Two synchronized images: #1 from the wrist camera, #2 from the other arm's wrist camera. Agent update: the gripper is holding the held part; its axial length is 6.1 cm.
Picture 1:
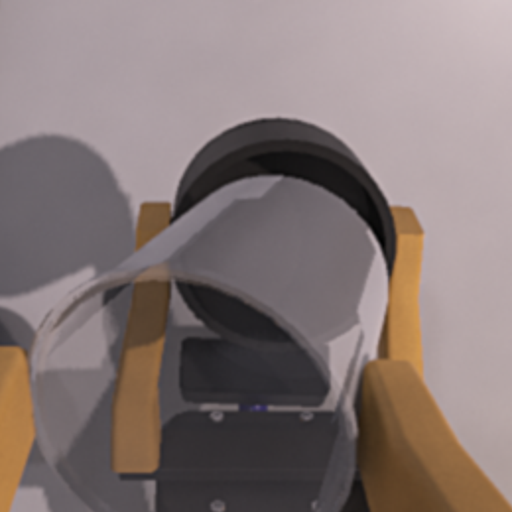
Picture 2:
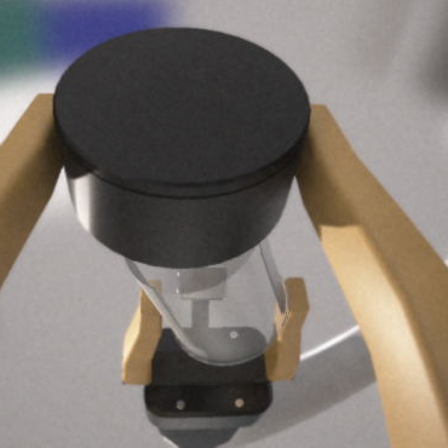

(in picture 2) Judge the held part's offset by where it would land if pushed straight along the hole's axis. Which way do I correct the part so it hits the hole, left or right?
left
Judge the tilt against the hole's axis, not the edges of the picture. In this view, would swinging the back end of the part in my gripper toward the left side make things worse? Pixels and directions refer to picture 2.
No
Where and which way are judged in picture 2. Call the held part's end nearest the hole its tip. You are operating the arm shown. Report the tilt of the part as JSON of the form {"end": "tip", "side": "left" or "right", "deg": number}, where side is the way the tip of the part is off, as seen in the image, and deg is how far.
{"end": "tip", "side": "left", "deg": 19}
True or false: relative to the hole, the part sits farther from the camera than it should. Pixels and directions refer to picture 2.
True
